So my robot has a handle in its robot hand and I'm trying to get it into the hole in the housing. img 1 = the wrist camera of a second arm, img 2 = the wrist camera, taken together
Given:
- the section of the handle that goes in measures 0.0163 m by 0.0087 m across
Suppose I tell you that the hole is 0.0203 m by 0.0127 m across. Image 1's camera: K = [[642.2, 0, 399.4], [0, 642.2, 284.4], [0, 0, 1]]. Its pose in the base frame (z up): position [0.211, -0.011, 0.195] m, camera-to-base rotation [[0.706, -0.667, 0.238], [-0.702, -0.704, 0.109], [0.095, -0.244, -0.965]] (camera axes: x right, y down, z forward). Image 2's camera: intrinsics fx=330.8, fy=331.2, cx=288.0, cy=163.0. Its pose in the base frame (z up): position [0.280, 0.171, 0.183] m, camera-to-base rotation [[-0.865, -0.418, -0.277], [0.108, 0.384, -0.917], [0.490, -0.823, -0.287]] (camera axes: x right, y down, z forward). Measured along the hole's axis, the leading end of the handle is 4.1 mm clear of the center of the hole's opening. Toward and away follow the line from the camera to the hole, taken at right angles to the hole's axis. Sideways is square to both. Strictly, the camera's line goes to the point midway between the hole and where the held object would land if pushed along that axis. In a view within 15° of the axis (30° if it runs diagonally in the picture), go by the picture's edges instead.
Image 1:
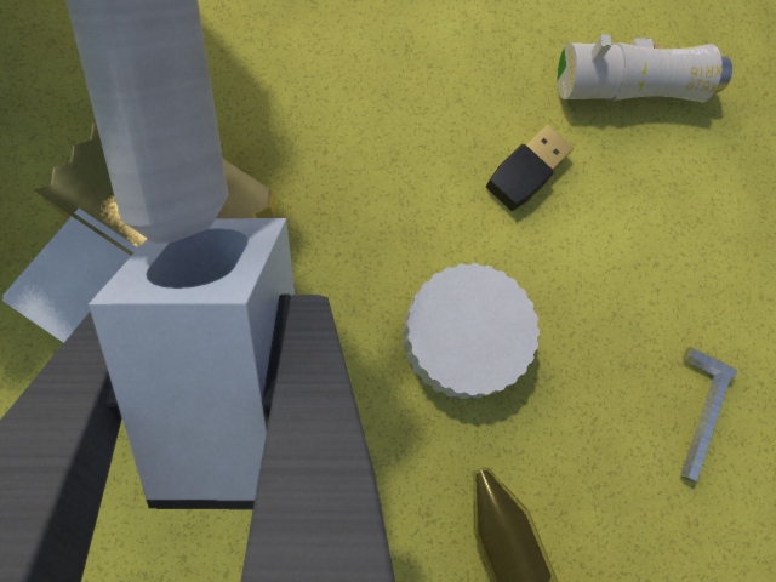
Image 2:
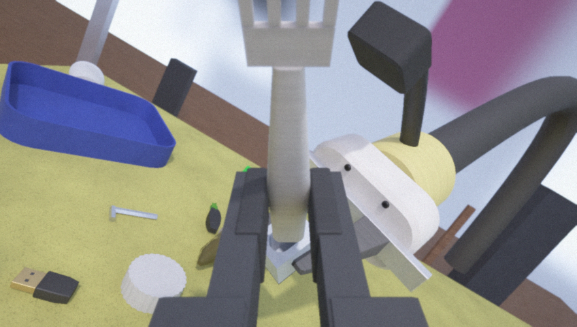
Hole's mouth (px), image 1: (199, 255)
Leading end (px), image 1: (181, 230)
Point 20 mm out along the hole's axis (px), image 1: (174, 123)
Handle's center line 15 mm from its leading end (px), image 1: (161, 130)
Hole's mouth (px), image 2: (286, 236)
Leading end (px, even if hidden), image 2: (288, 236)
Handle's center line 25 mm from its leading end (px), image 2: (288, 218)
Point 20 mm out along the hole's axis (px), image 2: (286, 221)
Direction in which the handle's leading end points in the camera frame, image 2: [0.00, 0.53, 0.85]
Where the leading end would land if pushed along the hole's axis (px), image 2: (288, 239)
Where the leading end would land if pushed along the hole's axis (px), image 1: (186, 255)
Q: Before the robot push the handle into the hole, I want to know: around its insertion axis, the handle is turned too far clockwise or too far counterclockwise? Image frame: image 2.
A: Too far clockwise
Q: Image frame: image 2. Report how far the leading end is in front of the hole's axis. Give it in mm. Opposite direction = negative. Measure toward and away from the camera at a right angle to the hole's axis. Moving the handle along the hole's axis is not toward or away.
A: +1.8
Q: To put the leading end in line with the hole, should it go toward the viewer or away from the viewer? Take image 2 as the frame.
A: Away
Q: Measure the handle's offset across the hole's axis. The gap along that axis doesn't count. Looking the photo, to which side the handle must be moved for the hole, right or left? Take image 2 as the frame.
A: Left
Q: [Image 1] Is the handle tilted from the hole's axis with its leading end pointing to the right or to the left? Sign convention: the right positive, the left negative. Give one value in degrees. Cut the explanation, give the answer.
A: 0
